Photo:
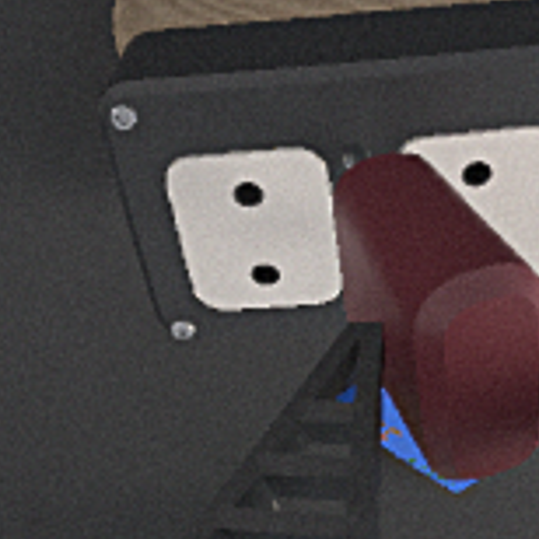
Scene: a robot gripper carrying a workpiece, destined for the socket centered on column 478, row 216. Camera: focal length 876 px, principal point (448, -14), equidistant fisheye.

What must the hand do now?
Tilt the workpiece's back end 16° to the left and 8° further from the camera, pivoting on its tip. Move the workpiece 20.7 mm to the right and 8.6 mm further from the camera. Then guide it straight in.
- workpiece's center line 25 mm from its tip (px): (406, 271)
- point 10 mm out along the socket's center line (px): (486, 250)
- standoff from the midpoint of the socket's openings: 2.2 mm
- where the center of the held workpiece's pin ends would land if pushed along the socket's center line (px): (358, 196)
